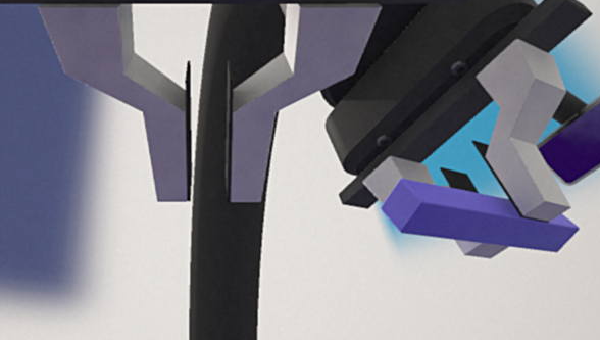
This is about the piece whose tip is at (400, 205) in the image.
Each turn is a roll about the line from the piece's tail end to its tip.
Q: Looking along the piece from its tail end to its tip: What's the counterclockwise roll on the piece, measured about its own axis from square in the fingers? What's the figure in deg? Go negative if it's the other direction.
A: -15
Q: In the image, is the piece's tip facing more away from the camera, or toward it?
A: Toward
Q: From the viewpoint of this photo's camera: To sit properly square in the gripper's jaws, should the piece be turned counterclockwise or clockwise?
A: Clockwise
